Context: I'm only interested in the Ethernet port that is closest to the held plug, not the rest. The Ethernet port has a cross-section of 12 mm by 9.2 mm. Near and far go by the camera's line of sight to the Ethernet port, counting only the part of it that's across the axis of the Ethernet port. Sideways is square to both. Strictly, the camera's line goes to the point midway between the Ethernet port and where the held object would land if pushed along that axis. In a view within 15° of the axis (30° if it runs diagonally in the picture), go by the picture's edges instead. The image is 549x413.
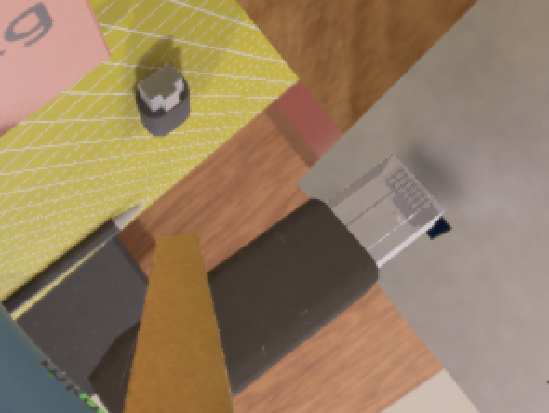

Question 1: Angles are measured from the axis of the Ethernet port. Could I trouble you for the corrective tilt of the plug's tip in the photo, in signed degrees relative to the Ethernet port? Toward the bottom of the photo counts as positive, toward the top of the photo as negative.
-1.7°

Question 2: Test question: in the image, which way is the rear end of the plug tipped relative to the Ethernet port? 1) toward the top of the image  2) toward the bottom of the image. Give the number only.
1

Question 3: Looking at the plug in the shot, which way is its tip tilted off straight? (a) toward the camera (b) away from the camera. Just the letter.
a

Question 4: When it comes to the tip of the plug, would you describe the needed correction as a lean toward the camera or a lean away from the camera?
Away

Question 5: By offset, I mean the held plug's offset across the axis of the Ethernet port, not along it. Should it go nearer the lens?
No

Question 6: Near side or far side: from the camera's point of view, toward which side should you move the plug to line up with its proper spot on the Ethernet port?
Far side

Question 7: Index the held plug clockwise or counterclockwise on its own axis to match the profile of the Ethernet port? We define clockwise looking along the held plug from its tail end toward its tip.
Clockwise

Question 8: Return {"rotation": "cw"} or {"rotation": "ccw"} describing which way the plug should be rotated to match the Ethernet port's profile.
{"rotation": "cw"}
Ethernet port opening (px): [417, 204]
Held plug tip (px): [414, 189]
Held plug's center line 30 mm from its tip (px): [265, 300]
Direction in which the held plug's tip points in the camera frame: [0.79, -0.53, 0.30]
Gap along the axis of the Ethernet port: 2.7 mm
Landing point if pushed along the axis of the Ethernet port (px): [425, 179]
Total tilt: 2.9°
